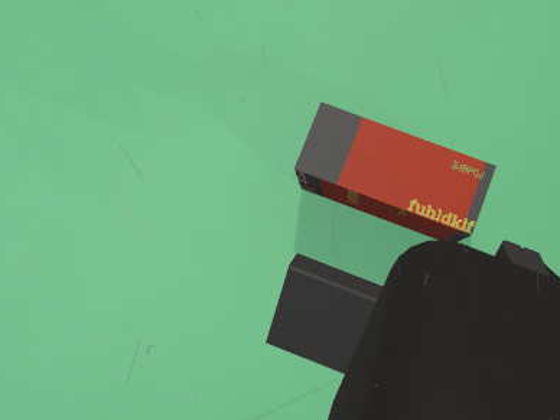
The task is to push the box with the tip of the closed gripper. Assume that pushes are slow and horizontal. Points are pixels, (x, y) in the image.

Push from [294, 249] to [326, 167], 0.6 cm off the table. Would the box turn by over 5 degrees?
Yes
